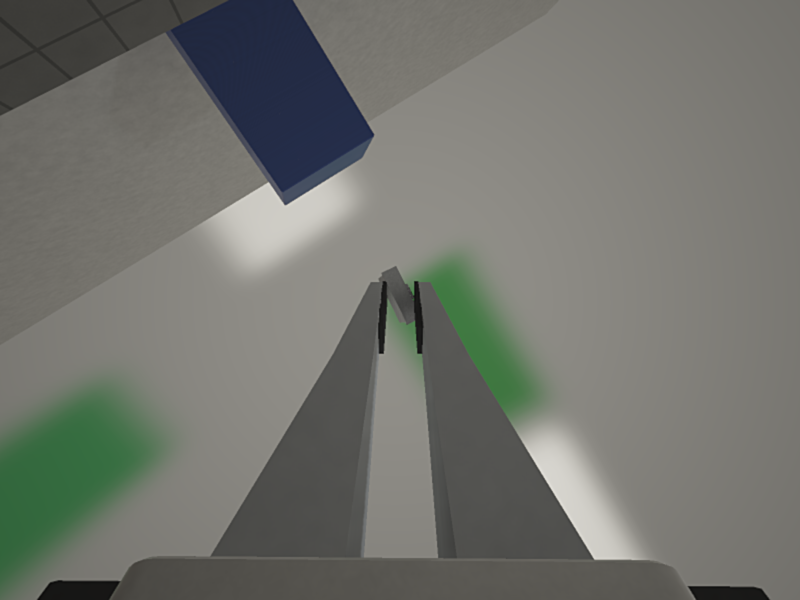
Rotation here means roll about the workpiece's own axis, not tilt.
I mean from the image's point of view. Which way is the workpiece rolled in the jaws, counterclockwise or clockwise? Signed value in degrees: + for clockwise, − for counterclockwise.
-26.7

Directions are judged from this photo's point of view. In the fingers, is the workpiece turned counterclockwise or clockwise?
Counterclockwise

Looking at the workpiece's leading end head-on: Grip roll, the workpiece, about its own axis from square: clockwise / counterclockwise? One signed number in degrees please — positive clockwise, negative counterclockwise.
+26.7

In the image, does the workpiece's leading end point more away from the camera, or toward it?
Away
